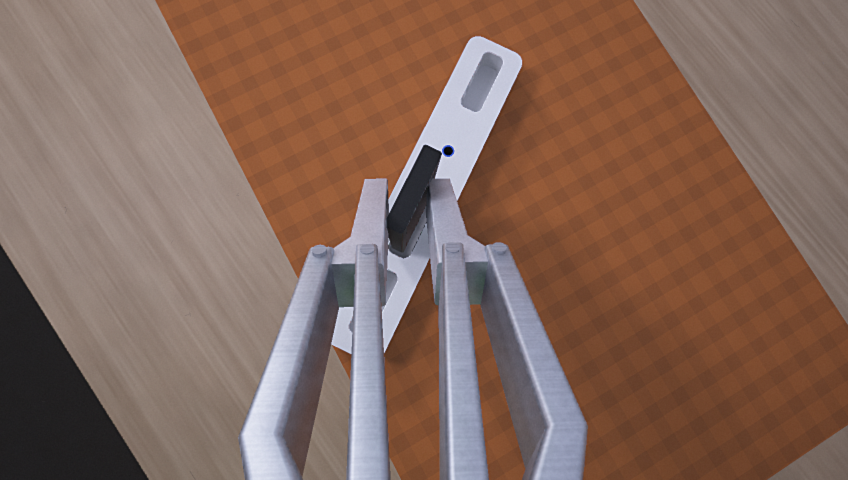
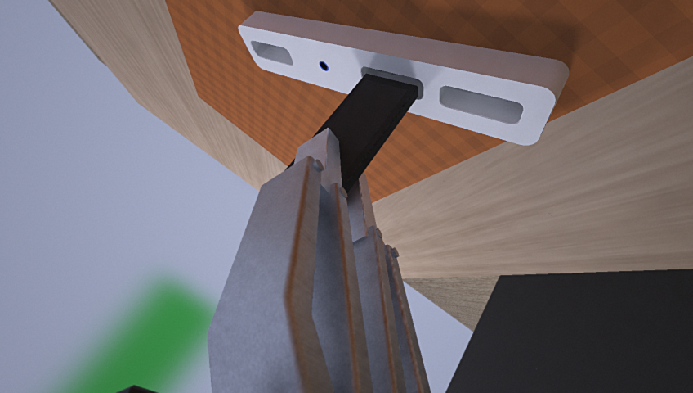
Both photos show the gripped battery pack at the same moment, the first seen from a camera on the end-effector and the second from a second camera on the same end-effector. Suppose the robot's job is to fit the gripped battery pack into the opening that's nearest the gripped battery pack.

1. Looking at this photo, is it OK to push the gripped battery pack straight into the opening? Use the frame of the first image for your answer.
Yes. It's lined up and straight, so push it straight in.
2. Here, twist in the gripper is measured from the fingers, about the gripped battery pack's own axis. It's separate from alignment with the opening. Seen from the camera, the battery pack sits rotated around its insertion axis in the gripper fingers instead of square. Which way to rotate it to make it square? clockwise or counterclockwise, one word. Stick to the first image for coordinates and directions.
counterclockwise
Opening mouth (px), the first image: [412, 224]
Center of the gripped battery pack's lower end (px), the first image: [410, 223]
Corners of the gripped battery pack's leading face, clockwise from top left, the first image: [416, 195], [428, 200], [403, 253], [390, 247]
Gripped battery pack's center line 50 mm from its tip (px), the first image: [411, 206]
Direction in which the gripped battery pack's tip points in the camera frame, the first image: [-0.04, 0.13, 0.99]
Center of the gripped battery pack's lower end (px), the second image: [391, 84]
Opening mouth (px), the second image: [390, 82]
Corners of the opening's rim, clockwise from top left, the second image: [359, 65], [422, 80], [423, 100], [363, 84]
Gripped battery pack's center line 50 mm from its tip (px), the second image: [344, 144]
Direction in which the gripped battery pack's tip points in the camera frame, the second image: [0.56, -0.76, 0.32]
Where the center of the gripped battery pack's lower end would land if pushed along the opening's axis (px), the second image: [391, 84]
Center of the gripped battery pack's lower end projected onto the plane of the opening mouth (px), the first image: [409, 224]
